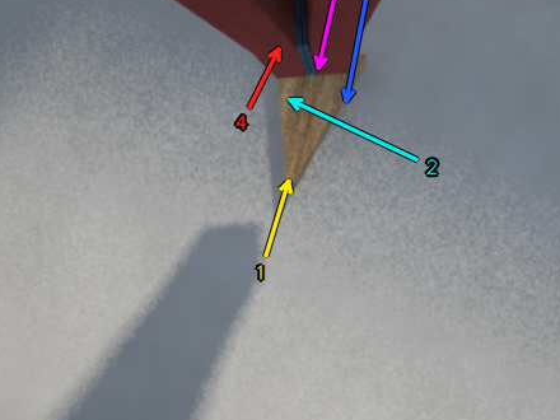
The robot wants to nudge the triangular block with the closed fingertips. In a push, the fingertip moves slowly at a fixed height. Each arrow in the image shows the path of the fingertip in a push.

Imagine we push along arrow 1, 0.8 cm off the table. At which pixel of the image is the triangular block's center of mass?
[311, 97]

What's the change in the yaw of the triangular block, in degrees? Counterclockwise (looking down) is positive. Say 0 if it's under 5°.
0
